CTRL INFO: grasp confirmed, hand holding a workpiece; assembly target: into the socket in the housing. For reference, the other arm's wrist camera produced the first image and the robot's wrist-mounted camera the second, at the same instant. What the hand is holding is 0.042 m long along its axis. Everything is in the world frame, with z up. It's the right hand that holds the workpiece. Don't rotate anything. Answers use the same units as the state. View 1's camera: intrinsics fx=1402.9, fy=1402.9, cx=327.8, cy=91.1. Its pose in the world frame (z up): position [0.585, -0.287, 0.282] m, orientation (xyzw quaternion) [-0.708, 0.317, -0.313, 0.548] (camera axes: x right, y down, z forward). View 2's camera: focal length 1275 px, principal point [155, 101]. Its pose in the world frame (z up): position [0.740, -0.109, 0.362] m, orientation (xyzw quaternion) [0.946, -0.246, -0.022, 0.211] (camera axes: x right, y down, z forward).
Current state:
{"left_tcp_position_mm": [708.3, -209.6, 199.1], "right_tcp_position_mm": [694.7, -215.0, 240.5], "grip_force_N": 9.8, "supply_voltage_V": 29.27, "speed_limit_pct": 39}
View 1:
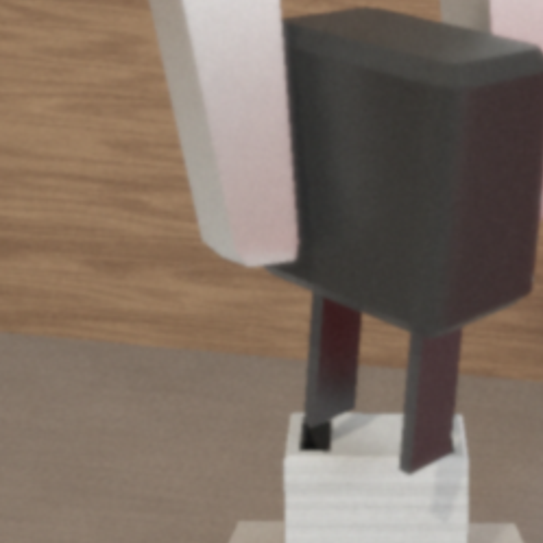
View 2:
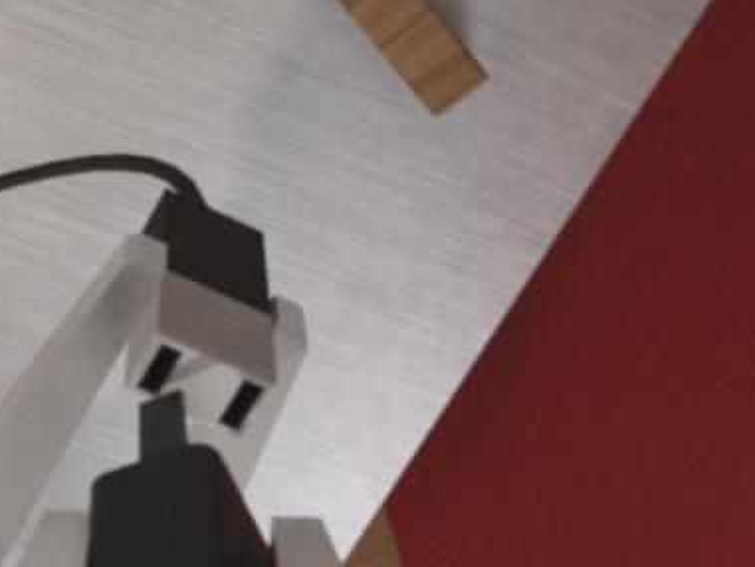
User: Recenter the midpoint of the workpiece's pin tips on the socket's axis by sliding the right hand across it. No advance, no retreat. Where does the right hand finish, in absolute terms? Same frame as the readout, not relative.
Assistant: [699.9, -211.4, 240.6]
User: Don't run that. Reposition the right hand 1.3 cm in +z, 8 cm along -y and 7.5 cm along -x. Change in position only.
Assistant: [-75.0, -80.0, 13.0]
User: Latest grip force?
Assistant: 9.8 N
